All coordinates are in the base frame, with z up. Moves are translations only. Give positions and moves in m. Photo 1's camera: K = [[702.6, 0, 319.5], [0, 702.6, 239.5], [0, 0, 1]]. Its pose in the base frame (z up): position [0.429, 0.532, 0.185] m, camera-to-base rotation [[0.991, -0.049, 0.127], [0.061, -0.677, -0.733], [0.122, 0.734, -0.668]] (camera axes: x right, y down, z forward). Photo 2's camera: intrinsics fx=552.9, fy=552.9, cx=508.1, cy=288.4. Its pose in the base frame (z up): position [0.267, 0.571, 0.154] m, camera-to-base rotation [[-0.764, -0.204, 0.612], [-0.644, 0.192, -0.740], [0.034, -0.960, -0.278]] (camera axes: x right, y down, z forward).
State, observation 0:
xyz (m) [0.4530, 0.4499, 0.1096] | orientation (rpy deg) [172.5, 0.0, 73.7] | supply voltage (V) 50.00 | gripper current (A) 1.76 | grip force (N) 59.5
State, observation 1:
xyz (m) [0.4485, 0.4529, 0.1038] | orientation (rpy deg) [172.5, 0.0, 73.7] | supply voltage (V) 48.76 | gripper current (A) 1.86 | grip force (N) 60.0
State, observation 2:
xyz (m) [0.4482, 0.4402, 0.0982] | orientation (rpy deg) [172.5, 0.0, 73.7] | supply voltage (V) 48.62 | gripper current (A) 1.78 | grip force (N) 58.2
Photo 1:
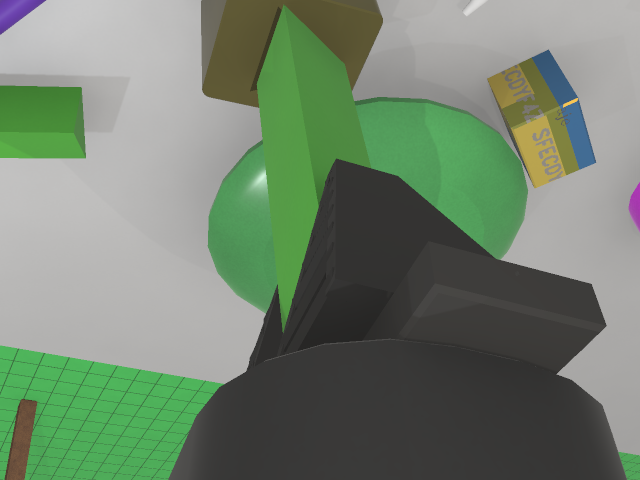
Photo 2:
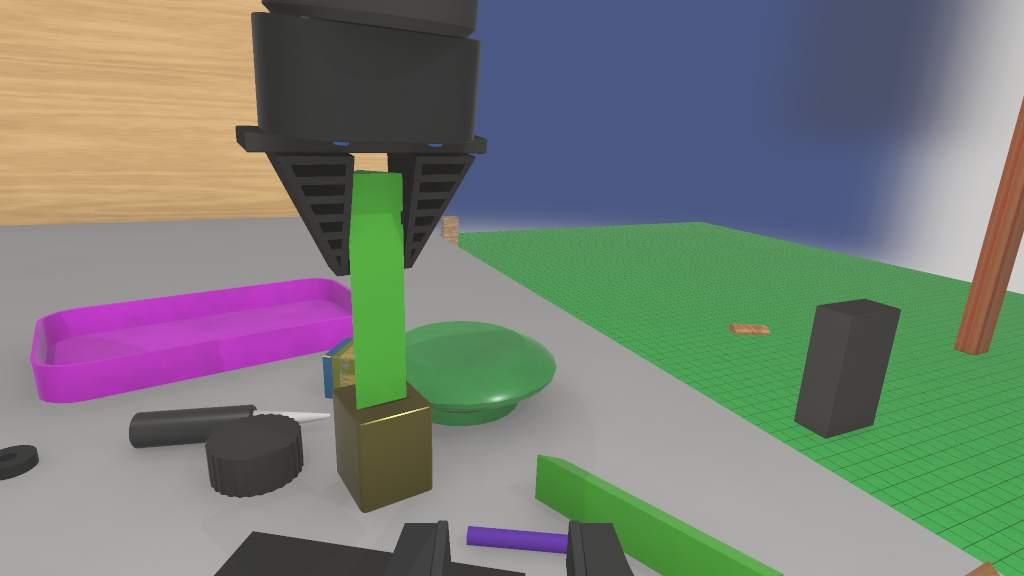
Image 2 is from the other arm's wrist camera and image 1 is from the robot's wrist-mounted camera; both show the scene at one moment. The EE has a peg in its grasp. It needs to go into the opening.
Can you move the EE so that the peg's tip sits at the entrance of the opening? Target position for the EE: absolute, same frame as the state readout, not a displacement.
[0.4472, 0.4386, 0.0980]
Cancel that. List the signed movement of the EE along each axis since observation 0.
[-0.0048, -0.0097, -0.0114]
